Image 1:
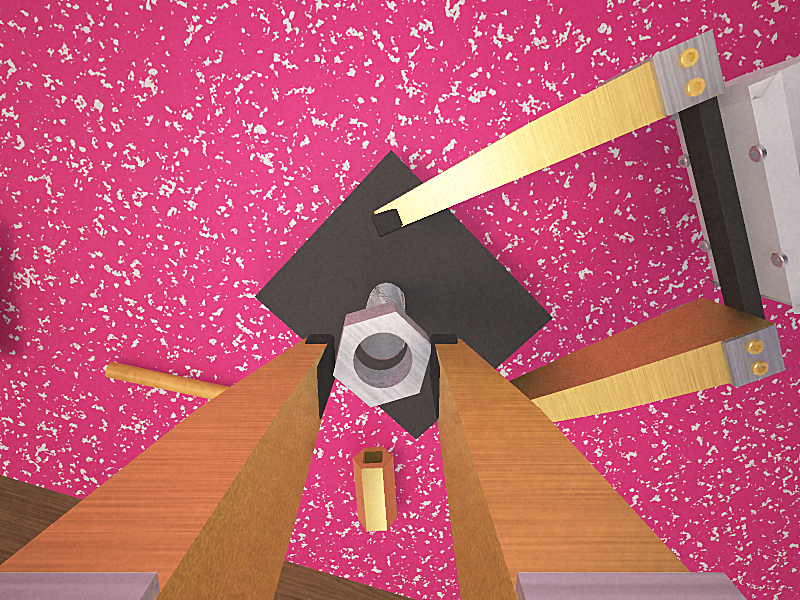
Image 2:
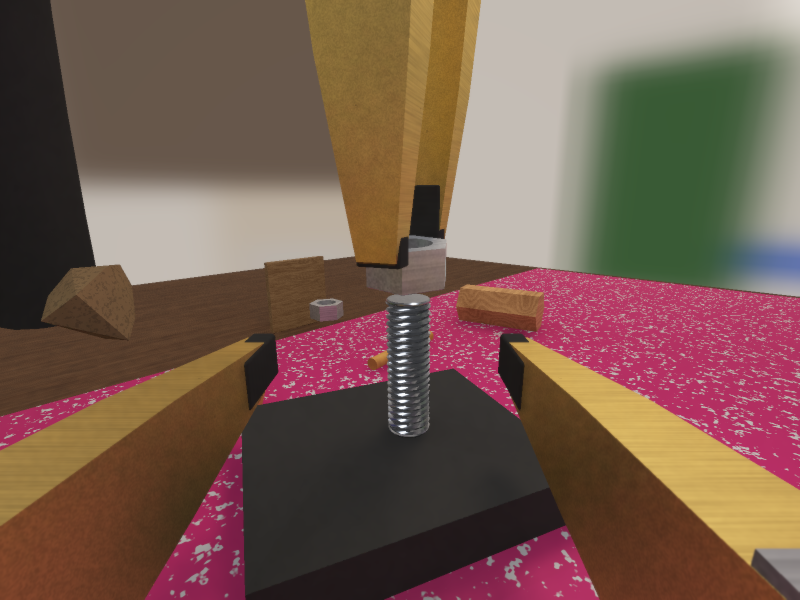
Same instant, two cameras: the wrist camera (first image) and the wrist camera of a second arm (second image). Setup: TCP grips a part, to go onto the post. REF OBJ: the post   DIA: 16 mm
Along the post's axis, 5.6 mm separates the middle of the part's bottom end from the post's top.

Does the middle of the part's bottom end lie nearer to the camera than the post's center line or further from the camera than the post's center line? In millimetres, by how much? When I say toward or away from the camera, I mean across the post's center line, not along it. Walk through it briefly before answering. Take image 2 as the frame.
Image 2: leading end at (407, 282), post at (408, 298)
Image 1: leading end at (380, 345), post at (382, 338)
Let g be the gap along the axis, d the offset away from image 2's camera, and s the offset to the right in image 2
s ≈ -0.2 mm
In image 2 it looks 5.5 mm out along the axis: 0.97 g + 0.24 d = 5.5
In image 1 it looks -0.2 mm across the axis (right is positive): -0.87 d - 0.49 s = -0.2
Solving: g = 5.6 mm, d = 0.3 mm
=> further, 0.3 mm

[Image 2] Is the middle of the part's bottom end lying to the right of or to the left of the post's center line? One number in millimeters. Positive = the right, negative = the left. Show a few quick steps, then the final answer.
Leading end at (407, 282), post at (408, 298)
Gap along the axis ≈ 5.6 mm
Pushed straight on, it lands at (407, 297)
Its miss has a component of 0.4 px to the left
Scale that way ≈ 2.87 px/mm
Offset = 0.4 / 2.87 = 0.1 mm
=> -0.1

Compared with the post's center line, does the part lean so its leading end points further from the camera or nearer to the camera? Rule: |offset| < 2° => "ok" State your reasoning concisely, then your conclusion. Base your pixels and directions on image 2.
If it were straight, the part would be seen about 79° from end-on
It's seen about 73° from end-on
Its rear end leans 79 - 73 = 6° nearer to the camera, so its leading end points further from the camera
=> further

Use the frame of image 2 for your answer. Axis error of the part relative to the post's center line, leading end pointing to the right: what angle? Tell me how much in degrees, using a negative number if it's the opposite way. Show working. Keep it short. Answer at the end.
Leading end at (407, 282)
10 mm back along its center line: (407, 253)
If it were straight, that would be at (407, 253)
The difference has a component of 0.2 px to the left
At about 2.96 px/mm, that's 0.2 / 2.96 = 0.1 mm
Its rear end leans asin(0.1 / 10) = 1° that way, so its leading end points to the right
=> 1
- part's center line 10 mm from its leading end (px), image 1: (382, 356)
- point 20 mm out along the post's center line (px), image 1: (379, 362)
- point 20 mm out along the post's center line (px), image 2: (408, 240)
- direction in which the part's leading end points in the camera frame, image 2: [0.01, 0.94, 0.34]
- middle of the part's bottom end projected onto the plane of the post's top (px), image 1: (381, 339)
